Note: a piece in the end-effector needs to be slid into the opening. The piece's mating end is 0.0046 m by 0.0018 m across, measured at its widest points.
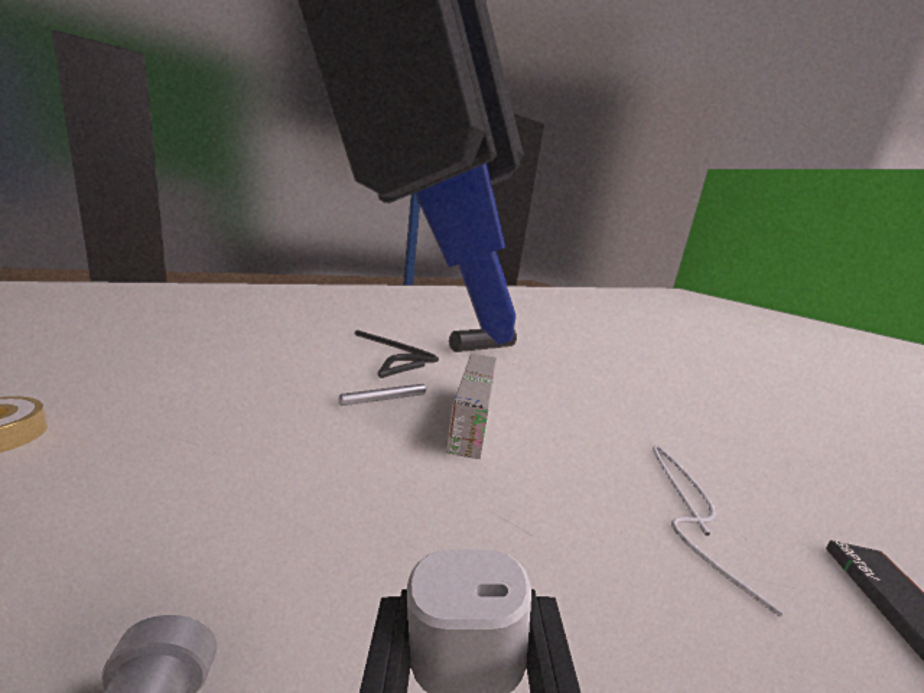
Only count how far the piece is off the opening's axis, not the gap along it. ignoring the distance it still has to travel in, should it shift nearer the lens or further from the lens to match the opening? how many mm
further from the lens, 1.4 mm
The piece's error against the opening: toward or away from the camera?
Toward
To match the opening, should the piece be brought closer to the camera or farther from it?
Farther
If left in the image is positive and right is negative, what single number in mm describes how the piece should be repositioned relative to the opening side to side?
+0.7 mm
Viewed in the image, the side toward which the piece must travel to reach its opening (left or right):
Left
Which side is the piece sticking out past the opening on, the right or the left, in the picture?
right
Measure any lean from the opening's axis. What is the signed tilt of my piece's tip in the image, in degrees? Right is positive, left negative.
20°
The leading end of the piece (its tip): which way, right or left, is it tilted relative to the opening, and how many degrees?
Right, 20°
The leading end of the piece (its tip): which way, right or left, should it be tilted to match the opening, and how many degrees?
Left, 20°
